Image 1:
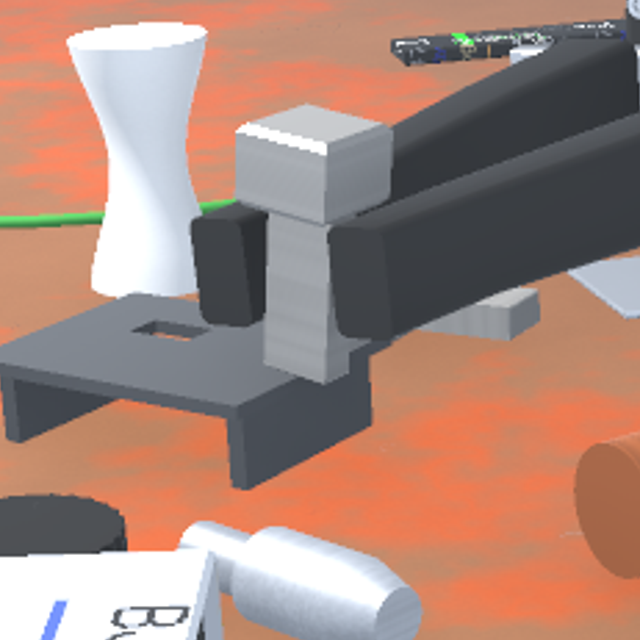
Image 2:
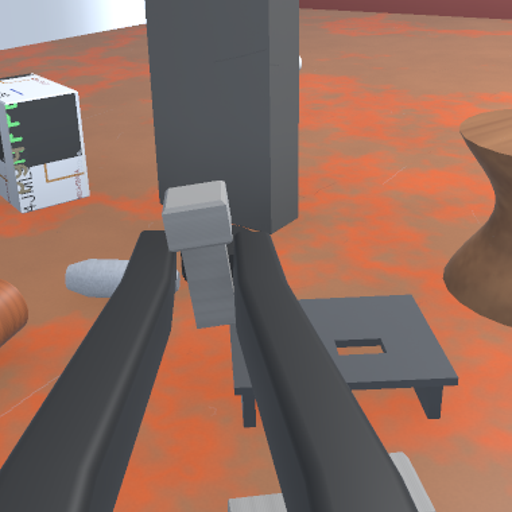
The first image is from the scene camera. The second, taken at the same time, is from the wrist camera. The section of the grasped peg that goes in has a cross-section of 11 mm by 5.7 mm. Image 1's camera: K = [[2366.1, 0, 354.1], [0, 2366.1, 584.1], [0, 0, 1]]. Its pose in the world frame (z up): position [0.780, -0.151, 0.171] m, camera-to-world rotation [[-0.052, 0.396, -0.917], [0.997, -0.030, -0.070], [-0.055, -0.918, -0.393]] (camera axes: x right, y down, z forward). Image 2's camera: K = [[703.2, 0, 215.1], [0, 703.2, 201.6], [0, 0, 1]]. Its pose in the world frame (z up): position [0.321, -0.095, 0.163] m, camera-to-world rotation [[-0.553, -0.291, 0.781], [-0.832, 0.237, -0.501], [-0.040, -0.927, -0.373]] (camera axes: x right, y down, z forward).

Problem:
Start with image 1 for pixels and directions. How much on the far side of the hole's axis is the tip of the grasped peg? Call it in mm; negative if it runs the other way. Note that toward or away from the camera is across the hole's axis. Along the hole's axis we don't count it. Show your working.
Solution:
Image 1: leading end at (305, 370), hole at (171, 330)
Image 2: leading end at (217, 320), hole at (360, 346)
Let g be the gap along the axis, d the offset away from image 1's camera, and s the offset to the right in image 1
s ≈ 19.6 mm
In image 1 it looks -7.3 mm out along the axis: 0.96 g + 0.29 d - 0.01 s = -7.3
In image 2 it looks -36.9 mm across the axis (right is positive): 0.8 d - 0.61 s = -36.9
Solving: g = 2.0 mm, d = -31.2 mm
Answer: -31.2
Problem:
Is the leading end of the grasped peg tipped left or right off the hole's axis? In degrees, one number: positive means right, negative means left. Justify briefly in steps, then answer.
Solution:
Leading end at (305, 370)
30 mm back along its center line: (313, 168)
If it were straight, that would be at (292, 164)
The difference has a component of 20.5 px right
At about 7.22 px/mm, that's 20.5 / 7.22 = 2.8 mm
Its back end leans asin(2.8 / 30) = 5° that way, so its leading end points left
Answer: -5
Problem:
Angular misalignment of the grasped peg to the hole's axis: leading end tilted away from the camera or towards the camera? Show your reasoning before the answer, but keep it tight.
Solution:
If it were straight, the grasped peg would be seen about 72° from end-on
It's seen about 68° from end-on
Its back end leans 72 - 68 = 4° towards the camera, so its leading end points away from the camera
Answer: Away
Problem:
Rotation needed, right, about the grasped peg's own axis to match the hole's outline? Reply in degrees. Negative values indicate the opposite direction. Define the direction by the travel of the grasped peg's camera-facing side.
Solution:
1
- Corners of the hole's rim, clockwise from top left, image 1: (129, 331), (155, 319), (213, 329), (187, 340)
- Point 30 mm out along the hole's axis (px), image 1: (154, 139)
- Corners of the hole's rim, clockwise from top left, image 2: (334, 340), (380, 338), (387, 352), (339, 355)
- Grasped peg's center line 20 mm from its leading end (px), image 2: (205, 253)
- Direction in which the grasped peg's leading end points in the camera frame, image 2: [0.16, 0.91, 0.37]
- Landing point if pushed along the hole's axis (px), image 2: (218, 327)
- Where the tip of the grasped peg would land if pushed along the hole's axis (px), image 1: (306, 383)
